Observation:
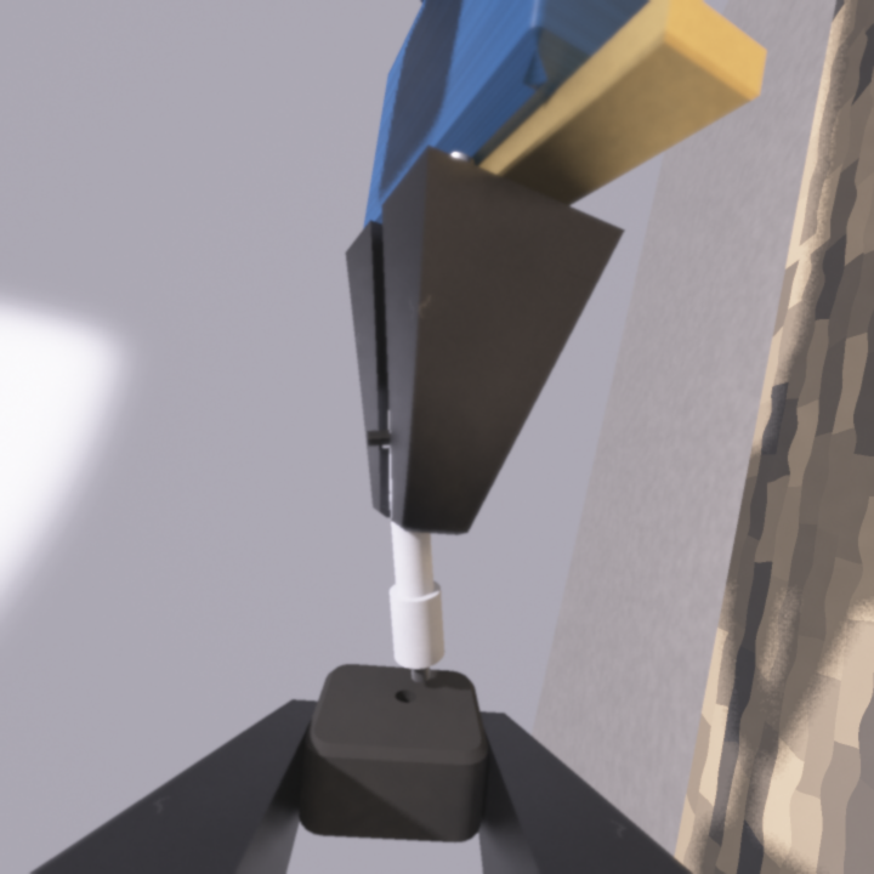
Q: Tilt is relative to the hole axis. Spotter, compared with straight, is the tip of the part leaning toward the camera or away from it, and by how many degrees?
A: Away from the camera, 6°

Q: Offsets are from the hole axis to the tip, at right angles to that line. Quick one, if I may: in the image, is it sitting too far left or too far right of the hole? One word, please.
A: right

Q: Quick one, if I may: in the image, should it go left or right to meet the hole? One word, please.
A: left

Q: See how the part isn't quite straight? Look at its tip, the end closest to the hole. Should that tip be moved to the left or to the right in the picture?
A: Left

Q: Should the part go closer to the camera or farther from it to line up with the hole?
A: Closer

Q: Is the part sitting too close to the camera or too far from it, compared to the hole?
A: Too far

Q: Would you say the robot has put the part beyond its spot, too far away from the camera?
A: Yes
